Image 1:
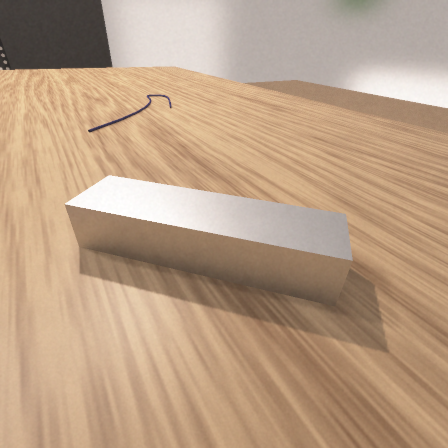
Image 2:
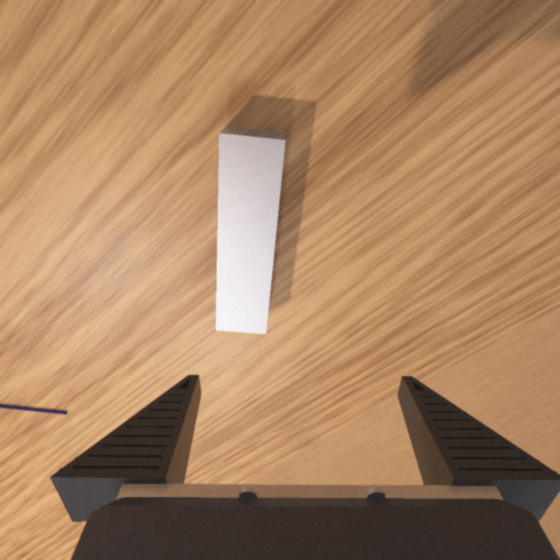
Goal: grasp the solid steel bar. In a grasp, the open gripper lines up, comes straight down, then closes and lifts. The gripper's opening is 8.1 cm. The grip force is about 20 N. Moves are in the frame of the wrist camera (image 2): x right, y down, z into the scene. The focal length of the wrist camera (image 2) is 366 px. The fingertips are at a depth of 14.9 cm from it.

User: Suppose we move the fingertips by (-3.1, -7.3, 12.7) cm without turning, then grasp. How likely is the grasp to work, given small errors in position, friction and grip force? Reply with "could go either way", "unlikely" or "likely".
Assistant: likely

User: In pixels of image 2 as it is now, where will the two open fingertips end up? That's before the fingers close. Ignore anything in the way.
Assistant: (196, 239) and (303, 240)

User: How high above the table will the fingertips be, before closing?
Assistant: 1.0 cm

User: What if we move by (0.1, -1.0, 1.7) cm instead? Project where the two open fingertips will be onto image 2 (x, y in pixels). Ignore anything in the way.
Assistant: (209, 351) and (388, 353)

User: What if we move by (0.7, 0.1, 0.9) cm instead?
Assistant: (222, 379) and (409, 381)

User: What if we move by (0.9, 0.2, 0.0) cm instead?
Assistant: (223, 390) and (422, 391)
